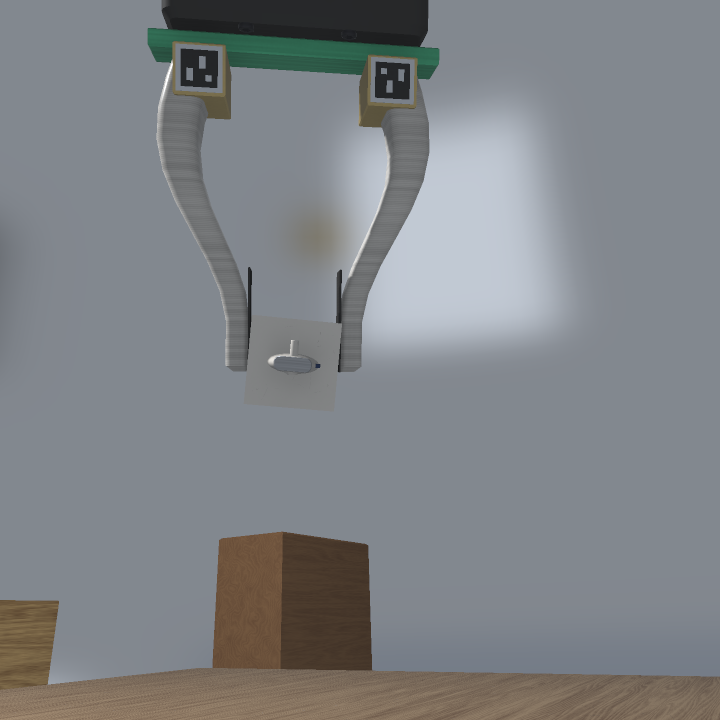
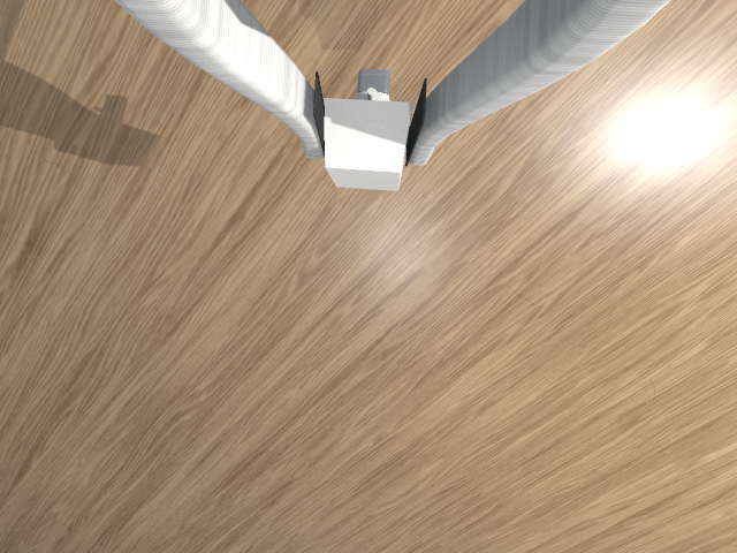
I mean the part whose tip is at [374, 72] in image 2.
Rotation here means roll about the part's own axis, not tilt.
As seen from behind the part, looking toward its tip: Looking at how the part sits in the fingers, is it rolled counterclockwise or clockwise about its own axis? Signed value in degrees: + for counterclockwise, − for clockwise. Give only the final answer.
4.8

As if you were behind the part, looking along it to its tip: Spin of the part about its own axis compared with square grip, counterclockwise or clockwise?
counterclockwise
